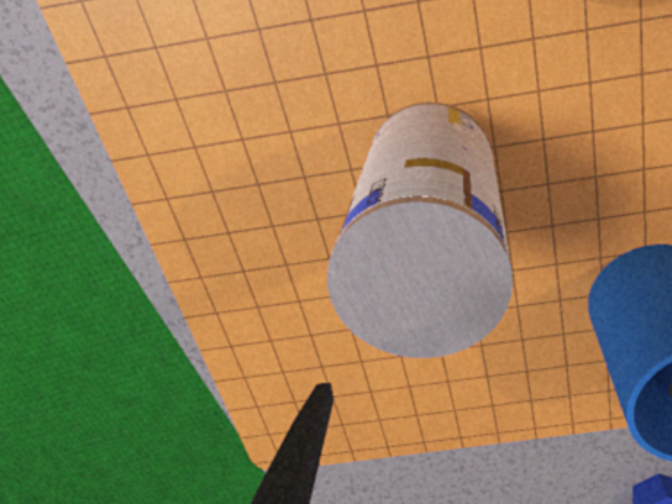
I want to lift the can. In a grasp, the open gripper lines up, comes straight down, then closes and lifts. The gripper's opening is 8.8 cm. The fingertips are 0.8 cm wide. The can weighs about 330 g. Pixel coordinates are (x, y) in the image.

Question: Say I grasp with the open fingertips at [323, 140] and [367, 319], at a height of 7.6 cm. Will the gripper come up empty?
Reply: Yes.
